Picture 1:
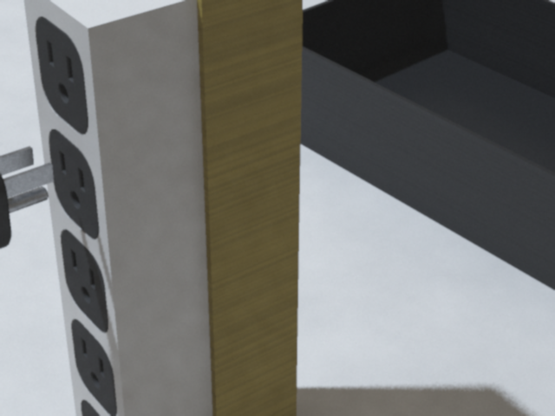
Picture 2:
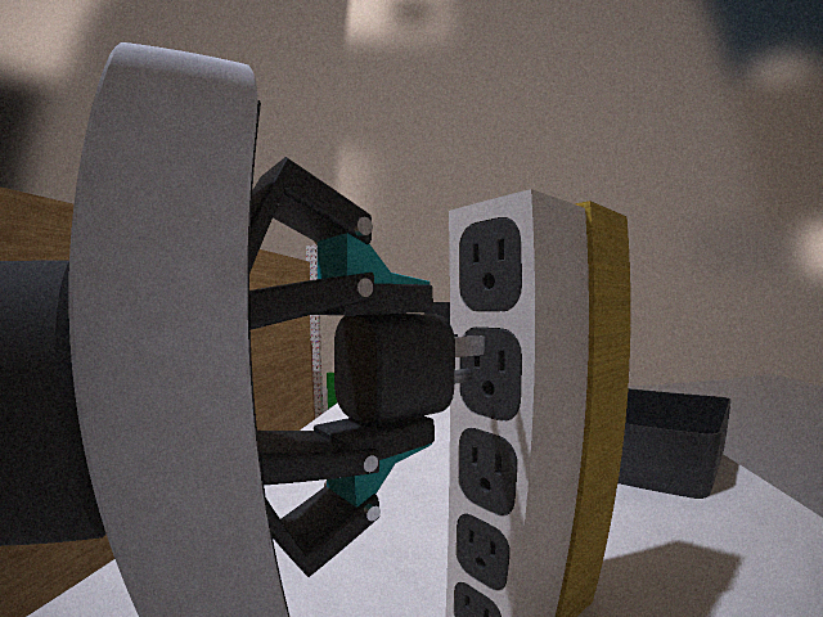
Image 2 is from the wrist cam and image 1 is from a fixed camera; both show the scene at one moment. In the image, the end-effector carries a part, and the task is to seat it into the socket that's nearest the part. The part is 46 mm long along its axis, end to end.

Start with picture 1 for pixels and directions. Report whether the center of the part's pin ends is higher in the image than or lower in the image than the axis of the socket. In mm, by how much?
5.4 mm higher
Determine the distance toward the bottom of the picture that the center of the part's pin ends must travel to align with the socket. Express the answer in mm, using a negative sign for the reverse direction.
+5.4
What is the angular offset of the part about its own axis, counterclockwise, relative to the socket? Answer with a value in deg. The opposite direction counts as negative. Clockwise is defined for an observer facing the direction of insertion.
0
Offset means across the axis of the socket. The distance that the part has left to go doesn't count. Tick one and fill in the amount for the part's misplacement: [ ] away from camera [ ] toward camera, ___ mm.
Toward camera, 3.7 mm
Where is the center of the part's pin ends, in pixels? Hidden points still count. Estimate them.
(43,177)
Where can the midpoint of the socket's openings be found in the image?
(73,184)
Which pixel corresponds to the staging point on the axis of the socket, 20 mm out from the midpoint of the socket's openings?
(17,204)
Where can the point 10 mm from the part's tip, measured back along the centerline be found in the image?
(15,187)
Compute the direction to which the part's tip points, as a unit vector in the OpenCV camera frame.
[0.78, -0.32, 0.54]
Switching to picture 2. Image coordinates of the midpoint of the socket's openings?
(488,373)
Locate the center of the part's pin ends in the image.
(469,358)
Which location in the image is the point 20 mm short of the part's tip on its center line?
(425,362)
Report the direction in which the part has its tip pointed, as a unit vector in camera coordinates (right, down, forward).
[0.77, 0.02, 0.63]
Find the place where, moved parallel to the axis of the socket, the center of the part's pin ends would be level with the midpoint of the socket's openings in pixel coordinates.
(488,355)
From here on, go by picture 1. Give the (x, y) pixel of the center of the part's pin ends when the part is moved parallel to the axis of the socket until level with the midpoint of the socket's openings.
(71,167)
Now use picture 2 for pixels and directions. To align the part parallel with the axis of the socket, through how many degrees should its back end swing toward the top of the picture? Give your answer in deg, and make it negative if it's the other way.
-1
